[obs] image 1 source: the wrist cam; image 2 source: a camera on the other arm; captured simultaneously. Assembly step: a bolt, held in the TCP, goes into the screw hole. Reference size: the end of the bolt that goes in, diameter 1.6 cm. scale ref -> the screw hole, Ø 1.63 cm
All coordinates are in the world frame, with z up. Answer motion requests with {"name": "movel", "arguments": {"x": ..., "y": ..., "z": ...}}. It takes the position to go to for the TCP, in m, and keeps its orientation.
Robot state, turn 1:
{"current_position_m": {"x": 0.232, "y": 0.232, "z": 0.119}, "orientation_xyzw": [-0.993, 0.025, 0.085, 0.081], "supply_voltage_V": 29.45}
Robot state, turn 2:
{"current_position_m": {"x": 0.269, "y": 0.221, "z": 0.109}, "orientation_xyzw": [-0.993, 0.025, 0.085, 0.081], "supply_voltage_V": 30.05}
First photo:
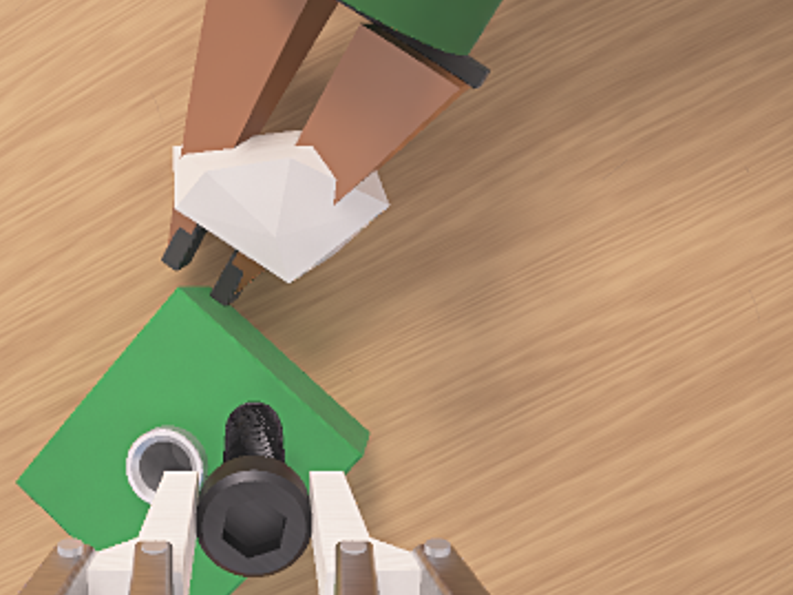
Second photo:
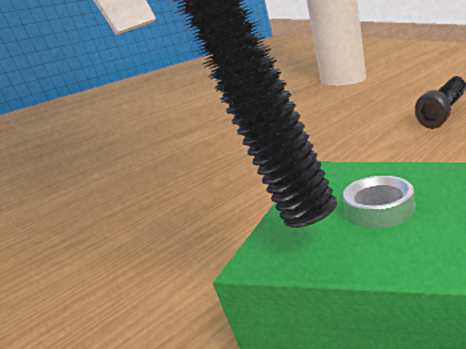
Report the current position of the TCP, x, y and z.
{"x": 0.269, "y": 0.221, "z": 0.109}
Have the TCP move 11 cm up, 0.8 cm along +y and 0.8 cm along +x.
{"name": "movel", "arguments": {"x": 0.277, "y": 0.229, "z": 0.219}}
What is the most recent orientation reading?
[-0.993, 0.025, 0.085, 0.081]
